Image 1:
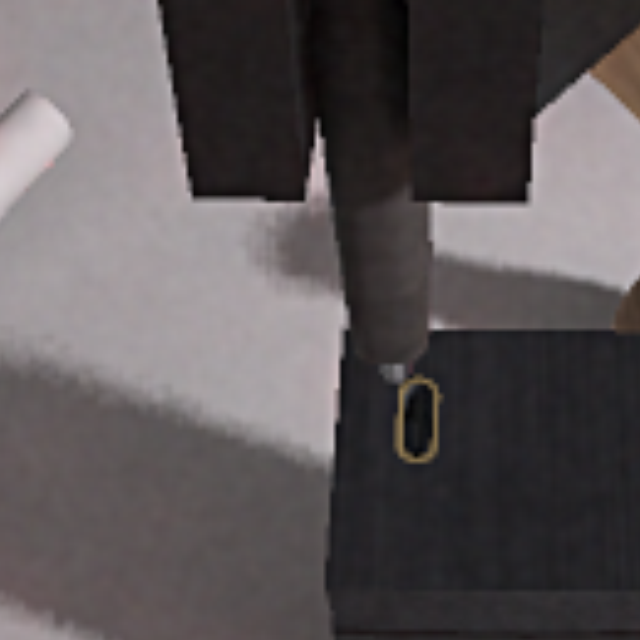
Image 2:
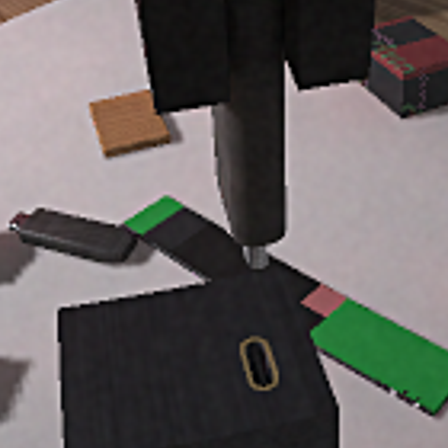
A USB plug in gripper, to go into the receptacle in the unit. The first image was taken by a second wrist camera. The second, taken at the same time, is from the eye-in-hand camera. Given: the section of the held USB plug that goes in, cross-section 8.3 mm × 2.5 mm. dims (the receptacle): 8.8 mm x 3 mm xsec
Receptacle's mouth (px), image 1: (418, 419)
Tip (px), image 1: (397, 345)
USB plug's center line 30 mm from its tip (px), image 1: (374, 95)
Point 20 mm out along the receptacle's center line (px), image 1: (413, 318)
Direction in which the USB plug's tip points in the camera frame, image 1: [0.03, 0.68, 0.74]
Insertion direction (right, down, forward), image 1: [0.00, 0.62, 0.79]
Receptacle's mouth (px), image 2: (258, 363)
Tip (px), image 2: (252, 247)
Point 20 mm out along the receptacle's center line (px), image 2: (247, 262)
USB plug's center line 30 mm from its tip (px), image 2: (242, 45)
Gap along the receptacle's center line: 1.99 cm
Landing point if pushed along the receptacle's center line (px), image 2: (263, 347)
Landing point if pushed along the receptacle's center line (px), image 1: (405, 443)
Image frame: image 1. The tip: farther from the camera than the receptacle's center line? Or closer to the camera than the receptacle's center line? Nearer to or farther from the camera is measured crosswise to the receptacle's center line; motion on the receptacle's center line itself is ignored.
Closer
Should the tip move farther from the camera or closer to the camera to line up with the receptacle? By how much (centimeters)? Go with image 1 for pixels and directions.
Farther, 0.27 cm
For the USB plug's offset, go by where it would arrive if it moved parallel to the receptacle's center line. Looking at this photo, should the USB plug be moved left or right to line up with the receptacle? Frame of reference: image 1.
It should be moved right.
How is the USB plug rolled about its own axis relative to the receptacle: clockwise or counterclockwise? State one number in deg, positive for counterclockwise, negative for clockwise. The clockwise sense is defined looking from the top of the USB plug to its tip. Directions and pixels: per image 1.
0
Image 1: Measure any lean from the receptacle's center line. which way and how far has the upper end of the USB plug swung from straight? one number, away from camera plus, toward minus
+5°
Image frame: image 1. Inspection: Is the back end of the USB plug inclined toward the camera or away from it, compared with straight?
The back end is inclined 5° away from the camera.
